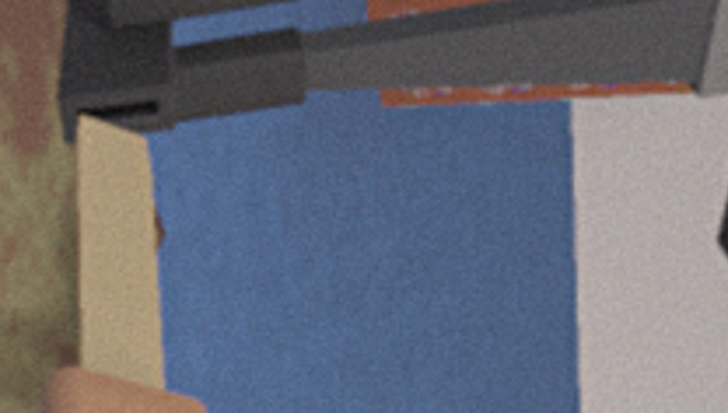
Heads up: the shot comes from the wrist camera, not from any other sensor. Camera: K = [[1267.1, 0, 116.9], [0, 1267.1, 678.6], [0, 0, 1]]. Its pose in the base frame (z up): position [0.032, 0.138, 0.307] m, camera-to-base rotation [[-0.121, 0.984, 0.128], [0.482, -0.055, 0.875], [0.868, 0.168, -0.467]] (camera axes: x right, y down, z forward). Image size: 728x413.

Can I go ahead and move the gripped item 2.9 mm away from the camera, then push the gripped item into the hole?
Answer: Not yet. Tilt the gripped item's back end 3° left and 11° towards the camera, pivoting on its tip. Turn it 31° counterclockwise, as seen from its back end. Then make that move, and slide it straight in.
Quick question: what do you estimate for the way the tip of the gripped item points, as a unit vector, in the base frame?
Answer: [-0.80, 0.46, -0.40]
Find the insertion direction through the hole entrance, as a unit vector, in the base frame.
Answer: [-0.68, 0.61, -0.41]
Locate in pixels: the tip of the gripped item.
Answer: (112, 128)
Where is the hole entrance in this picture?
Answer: (116, 114)
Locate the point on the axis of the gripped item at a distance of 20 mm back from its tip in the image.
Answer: (116, 227)
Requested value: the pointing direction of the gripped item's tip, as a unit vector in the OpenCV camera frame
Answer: [-0.03, -0.87, 0.48]
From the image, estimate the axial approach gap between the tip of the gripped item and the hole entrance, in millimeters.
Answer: 10.0
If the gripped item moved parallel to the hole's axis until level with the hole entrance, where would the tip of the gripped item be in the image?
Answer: (114, 94)
